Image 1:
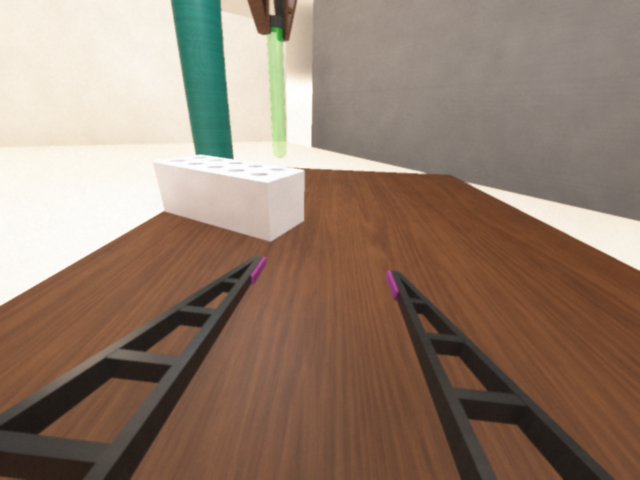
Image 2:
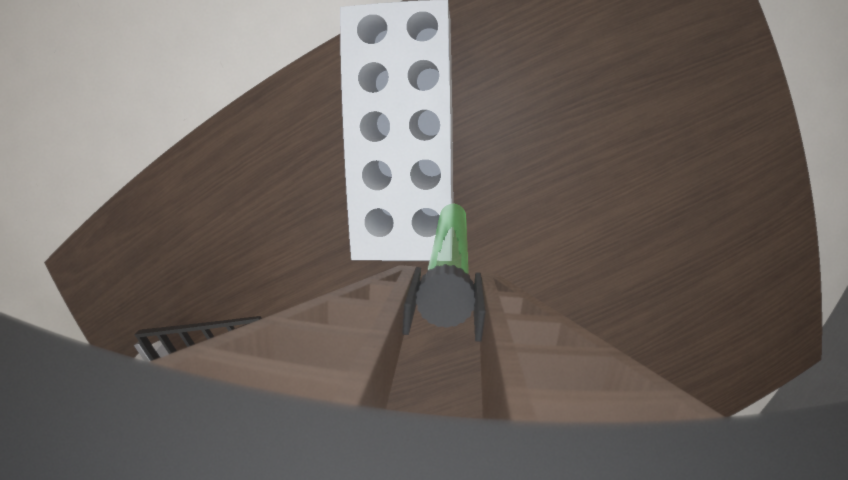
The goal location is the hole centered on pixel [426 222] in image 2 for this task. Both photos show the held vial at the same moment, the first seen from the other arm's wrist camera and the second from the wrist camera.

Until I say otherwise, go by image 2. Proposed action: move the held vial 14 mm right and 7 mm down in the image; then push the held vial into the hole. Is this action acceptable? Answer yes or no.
No. That move goes the wrong way. Move the held vial 14 mm left and 7 mm down in the image. Then slide it straight in.
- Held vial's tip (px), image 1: (280, 157)
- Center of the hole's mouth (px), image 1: (277, 169)
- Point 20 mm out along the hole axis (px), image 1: (276, 147)
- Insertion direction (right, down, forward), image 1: [-0.04, 0.90, 0.43]
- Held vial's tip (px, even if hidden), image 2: (453, 213)
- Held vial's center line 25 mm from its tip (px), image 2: (452, 225)
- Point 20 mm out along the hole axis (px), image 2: (423, 232)
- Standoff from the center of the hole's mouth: 8 mm
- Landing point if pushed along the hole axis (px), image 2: (453, 210)
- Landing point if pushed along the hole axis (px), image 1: (280, 166)
